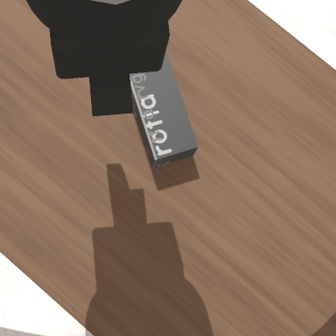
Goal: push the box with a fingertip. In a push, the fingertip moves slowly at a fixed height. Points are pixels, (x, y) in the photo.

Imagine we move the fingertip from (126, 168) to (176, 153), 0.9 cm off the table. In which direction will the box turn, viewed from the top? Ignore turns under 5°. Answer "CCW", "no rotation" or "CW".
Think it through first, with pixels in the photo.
In the photo, it goes mostly right.
The center of mass is at (159, 111).
The push's line passes below the center of mass.
Pushing right, below the center of mass, turns it counterclockwise.
Answer: CCW
